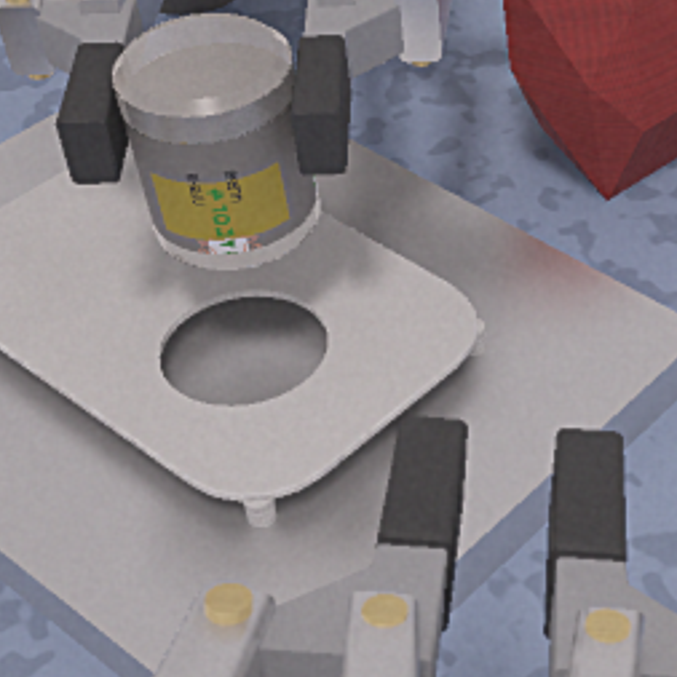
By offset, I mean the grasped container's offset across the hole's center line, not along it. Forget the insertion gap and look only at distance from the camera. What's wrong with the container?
Too far from the camera.
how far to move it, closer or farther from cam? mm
closer, 12.1 mm
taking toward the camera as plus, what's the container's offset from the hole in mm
-12.1 mm
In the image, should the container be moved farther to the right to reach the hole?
No
